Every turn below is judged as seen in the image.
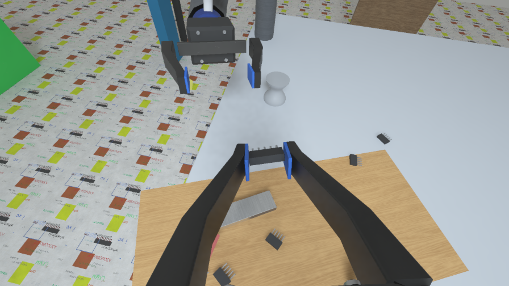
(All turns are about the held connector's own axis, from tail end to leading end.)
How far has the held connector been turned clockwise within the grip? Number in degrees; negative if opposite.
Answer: -5
